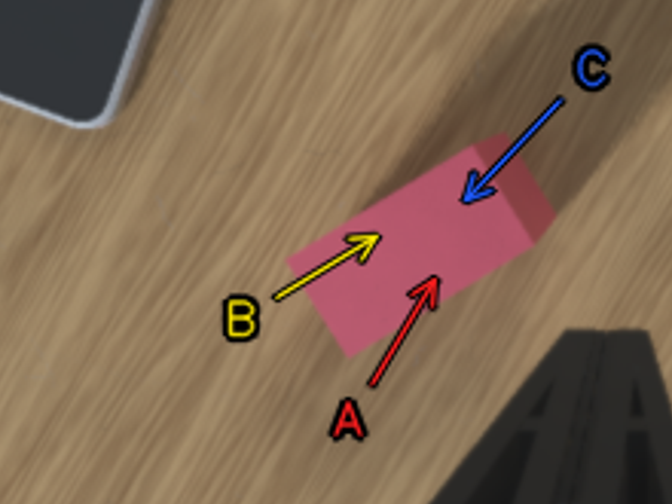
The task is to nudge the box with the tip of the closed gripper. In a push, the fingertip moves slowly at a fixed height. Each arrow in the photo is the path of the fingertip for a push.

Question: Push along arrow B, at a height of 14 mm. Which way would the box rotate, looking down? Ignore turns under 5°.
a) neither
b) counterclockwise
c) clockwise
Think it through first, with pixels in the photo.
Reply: The push goes from (276, 297) to (376, 236).
In the photo, it goes mostly right.
The center of mass is at (432, 236). Projected to the push's height, it's at (442, 229).
The push's line passes above the center of mass.
Pushing right, above the center of mass, turns it clockwise.
Answer: c
